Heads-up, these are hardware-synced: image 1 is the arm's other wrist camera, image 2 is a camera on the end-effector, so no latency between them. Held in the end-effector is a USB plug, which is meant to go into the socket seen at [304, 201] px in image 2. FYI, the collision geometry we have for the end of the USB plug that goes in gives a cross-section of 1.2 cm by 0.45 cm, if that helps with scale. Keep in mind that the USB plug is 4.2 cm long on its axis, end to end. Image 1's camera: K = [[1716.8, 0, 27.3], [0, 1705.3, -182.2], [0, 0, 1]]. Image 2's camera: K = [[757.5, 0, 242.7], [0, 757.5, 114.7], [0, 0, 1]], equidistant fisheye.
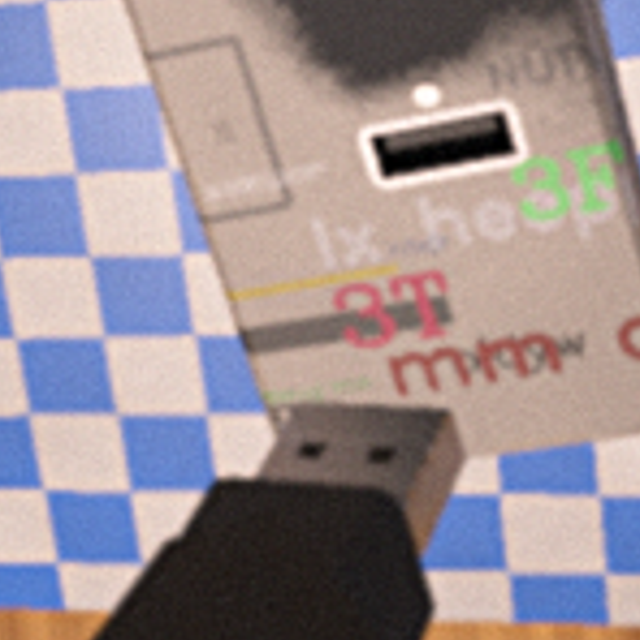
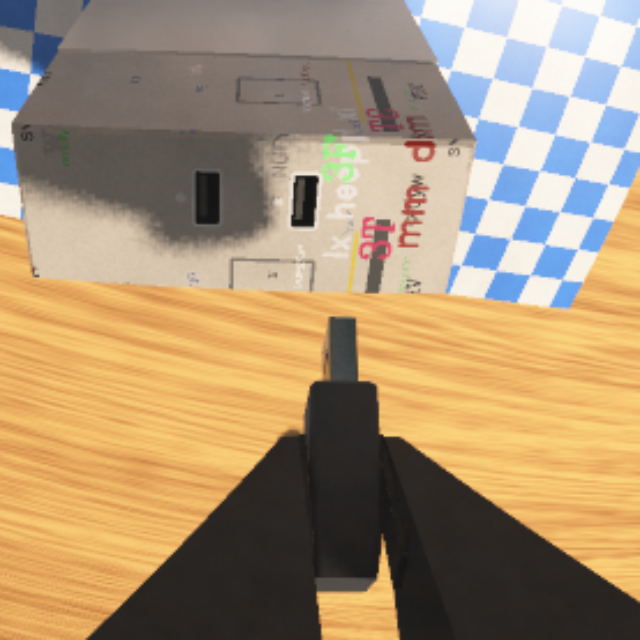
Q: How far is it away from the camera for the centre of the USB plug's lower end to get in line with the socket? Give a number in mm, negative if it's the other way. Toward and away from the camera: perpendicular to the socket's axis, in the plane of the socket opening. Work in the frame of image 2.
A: -6.7
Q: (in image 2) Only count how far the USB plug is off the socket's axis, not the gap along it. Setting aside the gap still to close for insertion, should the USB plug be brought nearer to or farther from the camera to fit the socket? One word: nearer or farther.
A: nearer
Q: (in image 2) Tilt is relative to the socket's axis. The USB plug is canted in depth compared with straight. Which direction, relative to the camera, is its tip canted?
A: Toward the camera
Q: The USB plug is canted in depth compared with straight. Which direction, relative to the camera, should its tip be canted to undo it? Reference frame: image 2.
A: Away from the camera
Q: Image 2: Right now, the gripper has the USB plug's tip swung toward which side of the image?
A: Right
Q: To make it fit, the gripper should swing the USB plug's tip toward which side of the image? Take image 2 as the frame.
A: Left
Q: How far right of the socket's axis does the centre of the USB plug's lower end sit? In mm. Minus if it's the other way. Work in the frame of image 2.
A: 3.8
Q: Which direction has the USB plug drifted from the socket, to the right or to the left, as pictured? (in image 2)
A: It has drifted to the right.
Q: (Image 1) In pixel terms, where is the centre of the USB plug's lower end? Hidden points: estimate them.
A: x=381, y=428
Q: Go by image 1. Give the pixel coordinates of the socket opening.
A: x=442, y=145
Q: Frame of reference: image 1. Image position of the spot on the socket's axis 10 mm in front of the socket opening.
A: x=443, y=203
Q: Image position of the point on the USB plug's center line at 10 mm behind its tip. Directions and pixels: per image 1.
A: x=332, y=521
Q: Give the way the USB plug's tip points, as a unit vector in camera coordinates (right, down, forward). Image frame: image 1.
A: [0.49, -0.34, 0.80]
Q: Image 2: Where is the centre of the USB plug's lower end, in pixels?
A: x=338, y=334
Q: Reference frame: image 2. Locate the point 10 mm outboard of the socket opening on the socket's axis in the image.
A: x=306, y=230
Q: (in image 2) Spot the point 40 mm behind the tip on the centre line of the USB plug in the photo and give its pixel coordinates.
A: x=340, y=569
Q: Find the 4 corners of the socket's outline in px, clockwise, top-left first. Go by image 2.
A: x=294, y=174, x=318, y=175, x=314, y=227, x=290, y=227
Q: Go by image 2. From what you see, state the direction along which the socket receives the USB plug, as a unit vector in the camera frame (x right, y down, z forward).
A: [0.03, -0.44, 0.90]
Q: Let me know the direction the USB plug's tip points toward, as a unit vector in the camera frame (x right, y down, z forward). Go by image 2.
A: [0.05, -0.69, 0.72]
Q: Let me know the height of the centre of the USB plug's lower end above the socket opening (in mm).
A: 31.6 mm
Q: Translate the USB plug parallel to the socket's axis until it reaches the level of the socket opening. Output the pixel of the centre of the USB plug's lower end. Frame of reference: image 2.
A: x=326, y=227
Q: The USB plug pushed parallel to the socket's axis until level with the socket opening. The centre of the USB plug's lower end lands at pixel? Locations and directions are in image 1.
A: x=389, y=204
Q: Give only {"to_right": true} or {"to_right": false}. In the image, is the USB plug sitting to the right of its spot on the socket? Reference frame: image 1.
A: {"to_right": false}
